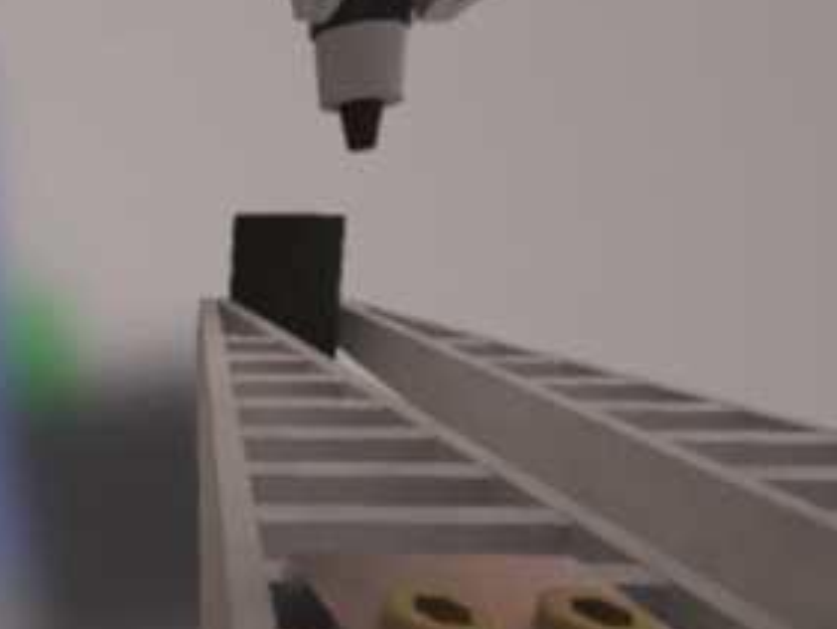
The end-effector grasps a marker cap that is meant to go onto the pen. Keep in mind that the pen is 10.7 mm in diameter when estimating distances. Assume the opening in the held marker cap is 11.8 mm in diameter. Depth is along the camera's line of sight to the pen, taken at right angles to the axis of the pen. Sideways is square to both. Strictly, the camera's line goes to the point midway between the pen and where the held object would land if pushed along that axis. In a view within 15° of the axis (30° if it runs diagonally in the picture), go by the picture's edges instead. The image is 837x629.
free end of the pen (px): [361, 148]
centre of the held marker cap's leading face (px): [288, 214]
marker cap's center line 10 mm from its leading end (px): [284, 285]
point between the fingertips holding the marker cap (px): [274, 316]
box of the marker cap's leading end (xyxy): [233, 213, 346, 216]
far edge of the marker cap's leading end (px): [291, 213]
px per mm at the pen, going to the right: 8.9
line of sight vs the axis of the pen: 78°
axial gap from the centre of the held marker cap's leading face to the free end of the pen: 6.5 mm
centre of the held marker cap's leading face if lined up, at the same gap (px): [362, 199]
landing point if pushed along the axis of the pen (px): [288, 168]
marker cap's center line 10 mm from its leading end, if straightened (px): [289, 285]
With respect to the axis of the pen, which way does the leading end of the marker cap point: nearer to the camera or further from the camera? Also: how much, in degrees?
nearer, 10°
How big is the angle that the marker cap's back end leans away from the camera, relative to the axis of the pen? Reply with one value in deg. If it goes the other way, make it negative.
10
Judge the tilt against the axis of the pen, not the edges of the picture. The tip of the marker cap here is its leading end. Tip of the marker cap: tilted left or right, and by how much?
Right by 4°
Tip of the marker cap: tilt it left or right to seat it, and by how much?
Left by 4°
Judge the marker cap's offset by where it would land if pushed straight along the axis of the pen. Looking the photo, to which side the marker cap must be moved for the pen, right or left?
Right
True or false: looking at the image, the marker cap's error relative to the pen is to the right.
False
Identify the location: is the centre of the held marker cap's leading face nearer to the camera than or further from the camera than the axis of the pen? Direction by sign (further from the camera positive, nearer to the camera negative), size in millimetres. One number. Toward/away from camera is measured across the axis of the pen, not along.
9.8
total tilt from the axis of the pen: 11°
